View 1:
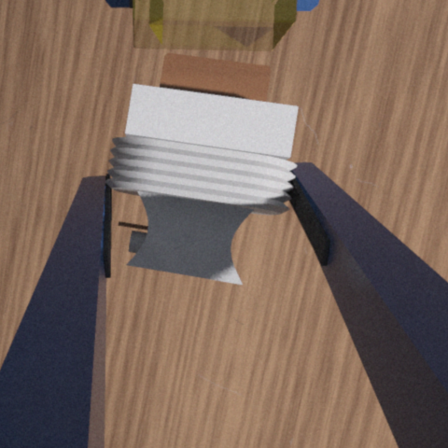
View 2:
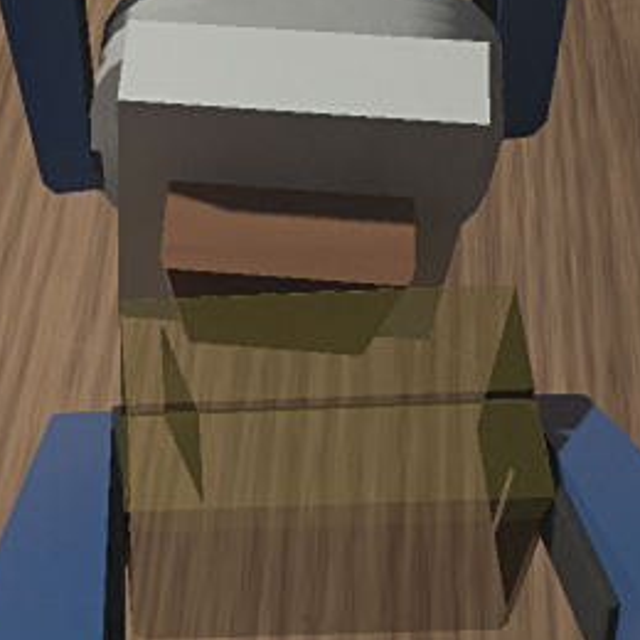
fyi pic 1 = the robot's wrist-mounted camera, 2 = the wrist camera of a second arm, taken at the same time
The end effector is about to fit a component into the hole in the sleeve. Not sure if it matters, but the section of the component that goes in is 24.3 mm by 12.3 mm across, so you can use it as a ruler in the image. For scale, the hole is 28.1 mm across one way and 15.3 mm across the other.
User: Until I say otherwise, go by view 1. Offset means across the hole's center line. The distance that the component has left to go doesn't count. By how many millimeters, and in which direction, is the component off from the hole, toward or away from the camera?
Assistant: 0.9 mm away from the camera
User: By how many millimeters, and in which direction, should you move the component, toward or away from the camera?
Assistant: 0.9 mm toward the camera
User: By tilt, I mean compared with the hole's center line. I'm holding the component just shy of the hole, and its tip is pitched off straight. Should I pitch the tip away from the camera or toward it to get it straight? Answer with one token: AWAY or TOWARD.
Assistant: TOWARD
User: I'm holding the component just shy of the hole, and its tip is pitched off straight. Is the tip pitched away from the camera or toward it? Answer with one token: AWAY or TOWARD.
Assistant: AWAY
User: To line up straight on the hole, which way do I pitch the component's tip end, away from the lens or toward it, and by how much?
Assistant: Toward the lens, 2°
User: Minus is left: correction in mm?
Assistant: -2.1 mm
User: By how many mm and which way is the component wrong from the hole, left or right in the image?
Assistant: 2.1 mm right
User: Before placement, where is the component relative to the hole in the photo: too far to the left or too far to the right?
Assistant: It's too far to the right.
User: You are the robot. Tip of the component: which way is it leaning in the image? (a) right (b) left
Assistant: a
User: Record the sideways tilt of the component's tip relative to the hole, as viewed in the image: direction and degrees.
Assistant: Right, 7°
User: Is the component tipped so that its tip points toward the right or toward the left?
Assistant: Its tip points toward the right.
